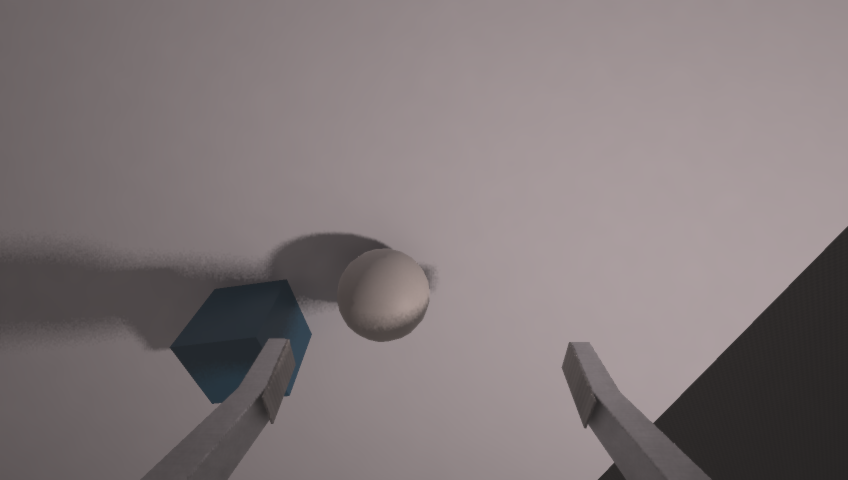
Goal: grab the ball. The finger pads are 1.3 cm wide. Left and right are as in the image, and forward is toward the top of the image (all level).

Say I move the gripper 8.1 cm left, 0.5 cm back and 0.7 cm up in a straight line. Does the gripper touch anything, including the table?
No
